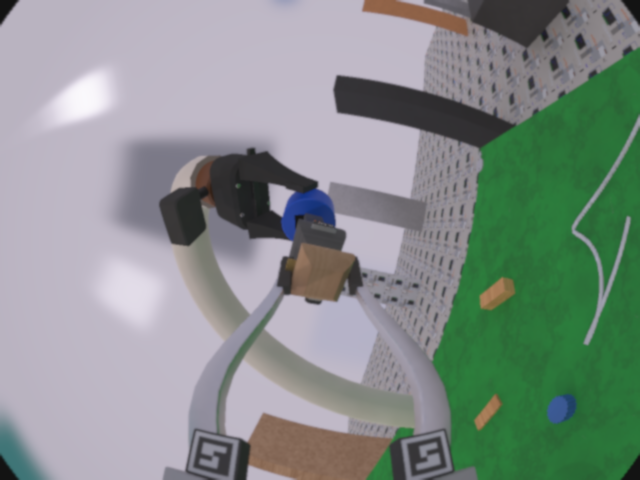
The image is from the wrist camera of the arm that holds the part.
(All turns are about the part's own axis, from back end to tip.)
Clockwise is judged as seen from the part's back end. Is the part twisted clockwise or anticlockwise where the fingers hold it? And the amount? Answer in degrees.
16° clockwise
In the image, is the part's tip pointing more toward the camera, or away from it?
away
